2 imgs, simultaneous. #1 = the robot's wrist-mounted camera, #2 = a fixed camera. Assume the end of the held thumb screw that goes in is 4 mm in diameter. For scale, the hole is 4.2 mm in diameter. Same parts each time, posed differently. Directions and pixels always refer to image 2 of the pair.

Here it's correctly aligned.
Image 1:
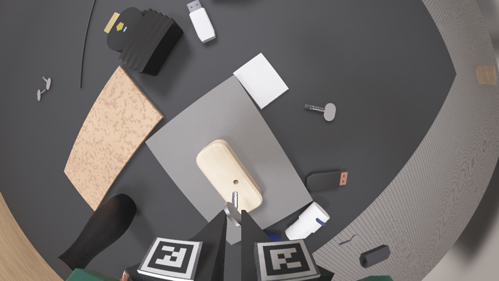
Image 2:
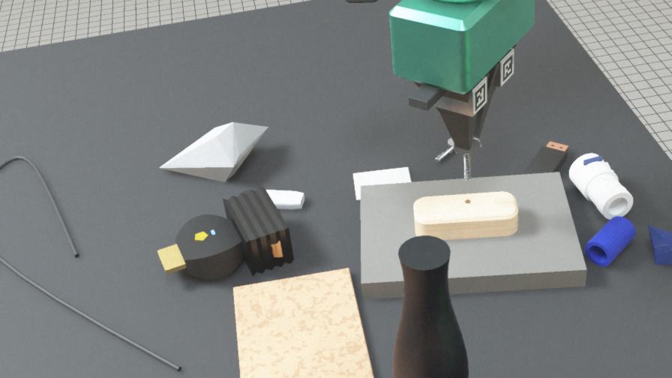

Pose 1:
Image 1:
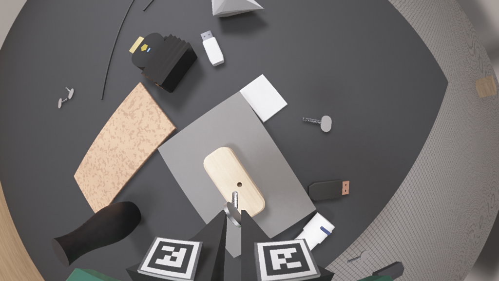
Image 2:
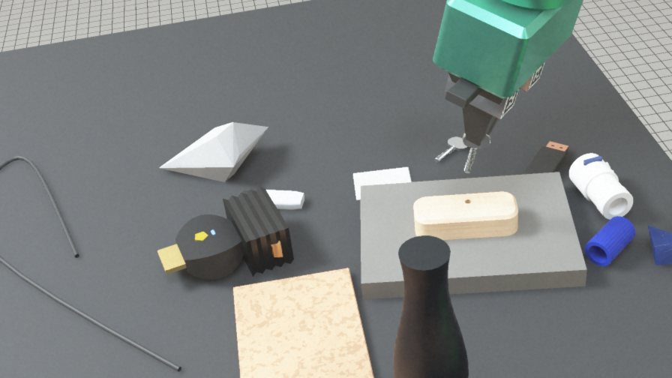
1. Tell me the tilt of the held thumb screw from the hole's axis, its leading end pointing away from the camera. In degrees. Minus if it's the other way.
+4.3
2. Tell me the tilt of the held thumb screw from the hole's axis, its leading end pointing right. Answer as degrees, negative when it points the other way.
-13.3
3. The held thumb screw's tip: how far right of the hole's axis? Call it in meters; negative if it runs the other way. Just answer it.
-0.0001
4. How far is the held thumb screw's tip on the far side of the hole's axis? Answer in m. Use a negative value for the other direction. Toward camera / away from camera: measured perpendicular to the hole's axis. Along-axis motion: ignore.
-0.0016
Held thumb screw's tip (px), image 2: [467, 170]
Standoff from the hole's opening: 0.0253 m
